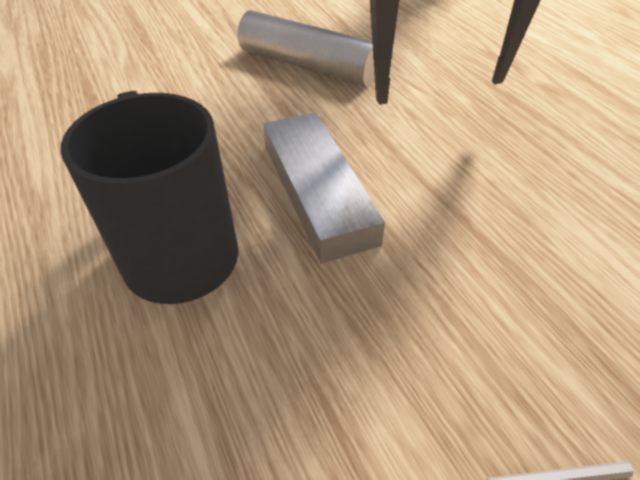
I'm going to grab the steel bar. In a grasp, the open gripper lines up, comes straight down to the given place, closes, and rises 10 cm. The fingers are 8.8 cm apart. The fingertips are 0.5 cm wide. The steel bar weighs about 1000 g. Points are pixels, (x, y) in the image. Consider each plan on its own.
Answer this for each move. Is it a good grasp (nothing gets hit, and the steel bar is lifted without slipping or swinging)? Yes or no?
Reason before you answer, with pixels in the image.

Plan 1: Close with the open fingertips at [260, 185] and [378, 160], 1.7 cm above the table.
Way in: clear.
The fingers overlap it by 0.6 cm from their tips.
Width at the pads: 4.3 cm
Once gripped, the pads press on it head-on.
Weight: about 1000 g
Center of mass: [317, 180], 0.0 cm horizontally from the middle of where it's gripped
The pads can hold that.
Answer: Yes

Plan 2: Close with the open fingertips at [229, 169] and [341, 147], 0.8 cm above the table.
Way in: clear.
The fingers overlap it by 1.5 cm from their tips.
Width at the pads: 4.4 cm
Once gripped, the pads press on it about 10° from head-on.
Weight: about 1000 g
Center of mass: [317, 180], 3.5 cm horizontally from the middle of where it's gripped
That's more twist than the pads can resist.
Answer: No

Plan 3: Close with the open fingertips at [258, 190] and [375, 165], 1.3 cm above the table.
Way in: clear.
The fingers overlap it by 1.0 cm from their tips.
Width at the pads: 4.3 cm
Once gripped, the pads press on it head-on.
Weight: about 1000 g
Center of mass: [317, 180], 0.1 cm horizontally from the middle of where it's gripped
The pads can hold that.
Answer: Yes

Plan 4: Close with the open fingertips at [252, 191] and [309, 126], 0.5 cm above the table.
Way in: clear.
The fingers overlap it by 1.8 cm from their tips.
They meet a corner or a slope.
That's too steep for friction to hold.
Answer: No

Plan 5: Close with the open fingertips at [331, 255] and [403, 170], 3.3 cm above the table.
Way in: clear.
Between the pads: nothing. They close 1.0 cm short of it.
Answer: No

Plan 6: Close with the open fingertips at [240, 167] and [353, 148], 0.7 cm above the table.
Way in: clear.
The fingers overlap it by 1.5 cm from their tips.
Width at the pads: 4.3 cm
Once gripped, the pads press on it about 5° from head-on.
Weight: about 1000 g
Center of mass: [317, 180], 3.3 cm horizontally from the middle of where it's gripped
That's more twist than the pads can resist.
Answer: No

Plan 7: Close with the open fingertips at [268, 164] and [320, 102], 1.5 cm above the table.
Way in: clear.
The fingers overlap it by 0.8 cm from their tips.
They meet a corner or a slope.
That's too steep for friction to hold.
Answer: No

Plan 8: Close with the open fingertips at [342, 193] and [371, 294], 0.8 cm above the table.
Way in: a finger hits the steel bar at [338, 177].
Answer: No
